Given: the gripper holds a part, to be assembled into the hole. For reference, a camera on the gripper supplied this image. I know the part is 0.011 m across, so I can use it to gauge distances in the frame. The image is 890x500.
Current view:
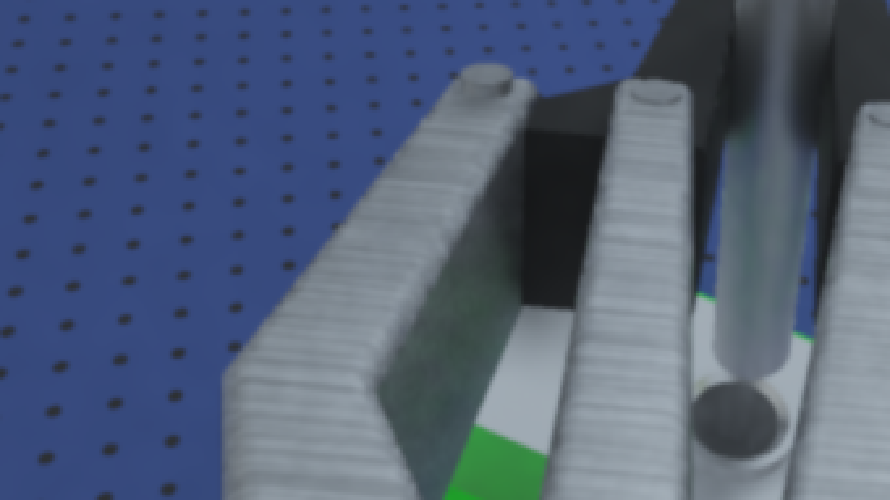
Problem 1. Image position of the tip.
x=751, y=347

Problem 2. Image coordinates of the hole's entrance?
x=736, y=414

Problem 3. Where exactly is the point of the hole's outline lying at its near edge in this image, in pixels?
x=726, y=451

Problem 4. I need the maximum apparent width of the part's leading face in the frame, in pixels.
78

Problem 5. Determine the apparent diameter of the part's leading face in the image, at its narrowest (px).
61

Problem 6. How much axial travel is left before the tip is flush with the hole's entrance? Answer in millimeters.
9.9 mm

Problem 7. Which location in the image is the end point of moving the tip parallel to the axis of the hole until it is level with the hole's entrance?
x=739, y=391

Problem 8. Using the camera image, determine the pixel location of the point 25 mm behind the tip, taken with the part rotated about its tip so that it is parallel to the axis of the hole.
x=784, y=223

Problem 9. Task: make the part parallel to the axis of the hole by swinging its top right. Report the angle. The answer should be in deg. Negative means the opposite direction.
6.1

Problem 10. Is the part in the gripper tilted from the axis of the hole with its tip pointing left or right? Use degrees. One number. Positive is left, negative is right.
-6.1

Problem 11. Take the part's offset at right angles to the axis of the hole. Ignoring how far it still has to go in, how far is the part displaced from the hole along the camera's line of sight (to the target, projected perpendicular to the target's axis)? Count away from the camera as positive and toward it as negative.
+4.0 mm

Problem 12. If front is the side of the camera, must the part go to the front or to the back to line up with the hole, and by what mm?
To the front, 4.0 mm.
